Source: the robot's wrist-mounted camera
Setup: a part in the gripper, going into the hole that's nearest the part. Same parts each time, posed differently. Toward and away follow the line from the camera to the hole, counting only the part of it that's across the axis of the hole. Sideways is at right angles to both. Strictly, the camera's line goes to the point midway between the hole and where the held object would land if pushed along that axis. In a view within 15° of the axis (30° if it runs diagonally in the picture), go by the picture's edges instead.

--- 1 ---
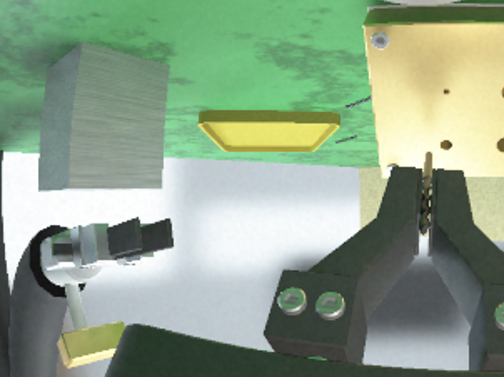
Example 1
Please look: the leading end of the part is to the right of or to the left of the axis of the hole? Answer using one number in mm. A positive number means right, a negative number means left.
-7

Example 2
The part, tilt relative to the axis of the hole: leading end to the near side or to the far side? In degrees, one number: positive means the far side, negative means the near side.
20
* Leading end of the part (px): [429, 155]
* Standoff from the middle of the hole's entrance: 6 mm

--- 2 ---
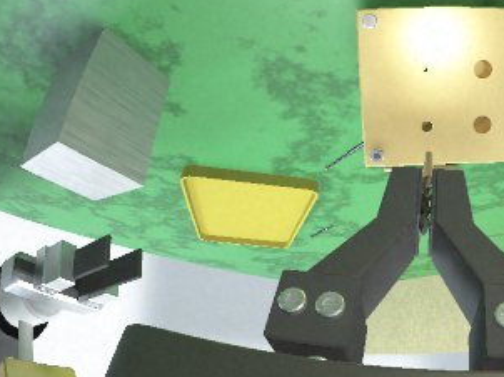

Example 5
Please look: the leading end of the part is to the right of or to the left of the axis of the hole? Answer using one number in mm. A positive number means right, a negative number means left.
-1

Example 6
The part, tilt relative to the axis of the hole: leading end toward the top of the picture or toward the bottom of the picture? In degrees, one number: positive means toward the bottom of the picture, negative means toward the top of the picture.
-1
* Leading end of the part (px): [429, 155]

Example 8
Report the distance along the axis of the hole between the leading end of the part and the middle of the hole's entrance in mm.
Unclear when looking along the axis: probably 7 to 25 mm. A side view would settle it.

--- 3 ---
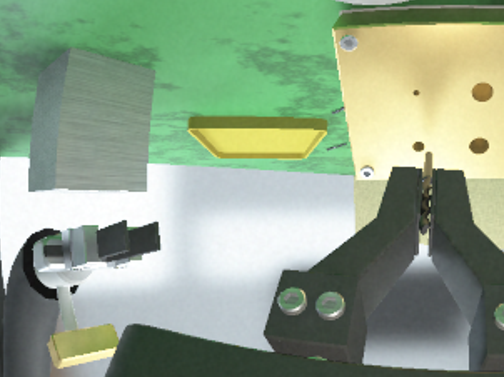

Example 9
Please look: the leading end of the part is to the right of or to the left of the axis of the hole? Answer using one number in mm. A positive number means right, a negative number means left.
4

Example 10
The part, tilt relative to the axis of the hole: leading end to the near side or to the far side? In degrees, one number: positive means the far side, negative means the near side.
19
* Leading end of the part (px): [429, 155]
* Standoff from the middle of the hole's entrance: 6 mm

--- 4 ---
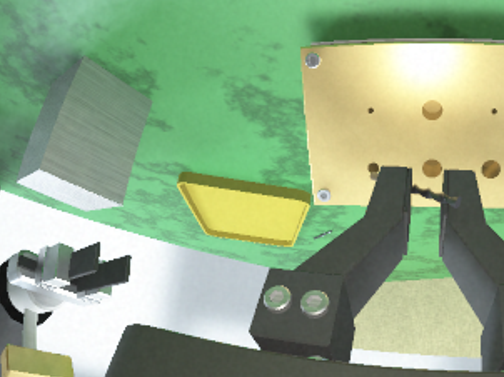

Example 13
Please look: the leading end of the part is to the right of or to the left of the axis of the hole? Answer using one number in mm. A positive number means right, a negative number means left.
1

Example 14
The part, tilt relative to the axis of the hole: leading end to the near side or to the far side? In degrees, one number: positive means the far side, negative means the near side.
25
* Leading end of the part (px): [373, 176]
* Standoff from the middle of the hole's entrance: 12 mm

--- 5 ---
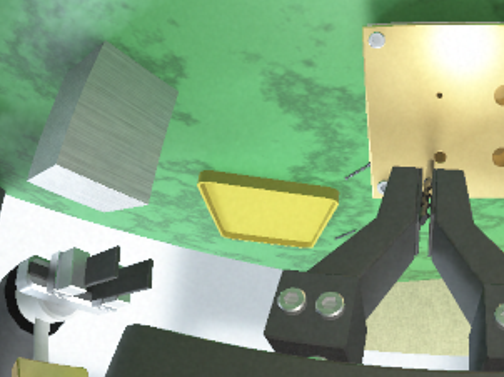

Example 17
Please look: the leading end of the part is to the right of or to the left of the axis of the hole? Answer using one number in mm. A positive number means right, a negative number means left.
-3

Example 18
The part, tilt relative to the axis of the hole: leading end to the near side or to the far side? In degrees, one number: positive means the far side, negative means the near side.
6
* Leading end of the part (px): [431, 163]
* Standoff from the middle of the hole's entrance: 0 mm

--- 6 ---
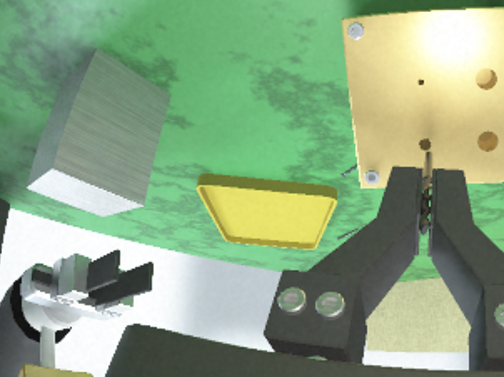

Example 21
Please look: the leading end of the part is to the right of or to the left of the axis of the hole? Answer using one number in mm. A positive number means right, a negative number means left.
2

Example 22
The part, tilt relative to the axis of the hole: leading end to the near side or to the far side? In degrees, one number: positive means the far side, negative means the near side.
0
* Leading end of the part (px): [429, 155]
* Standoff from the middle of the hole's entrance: 1 mm

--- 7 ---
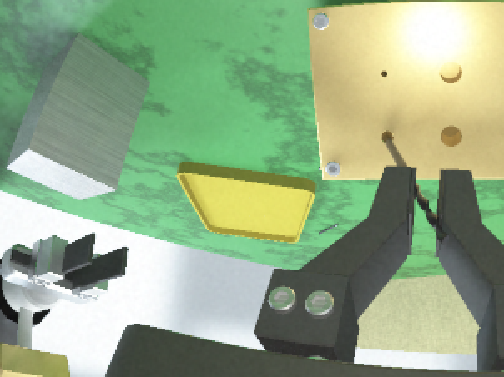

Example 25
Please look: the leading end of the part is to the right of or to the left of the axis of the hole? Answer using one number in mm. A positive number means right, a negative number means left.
1

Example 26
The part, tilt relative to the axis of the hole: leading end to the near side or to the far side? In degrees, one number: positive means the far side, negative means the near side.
-1
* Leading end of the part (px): [388, 142]
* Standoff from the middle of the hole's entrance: 2 mm

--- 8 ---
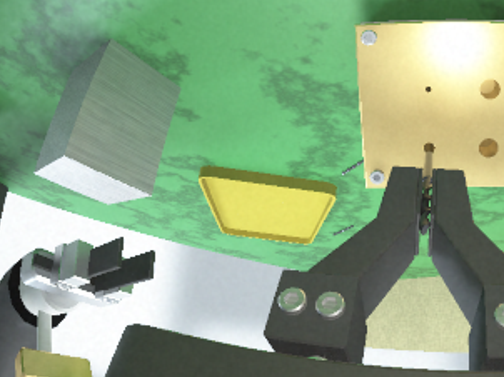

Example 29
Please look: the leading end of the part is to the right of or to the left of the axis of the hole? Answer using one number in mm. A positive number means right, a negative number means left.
0

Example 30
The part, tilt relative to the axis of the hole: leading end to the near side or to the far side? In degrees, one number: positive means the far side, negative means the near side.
0
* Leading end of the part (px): [429, 155]
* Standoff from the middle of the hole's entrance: 9 mm
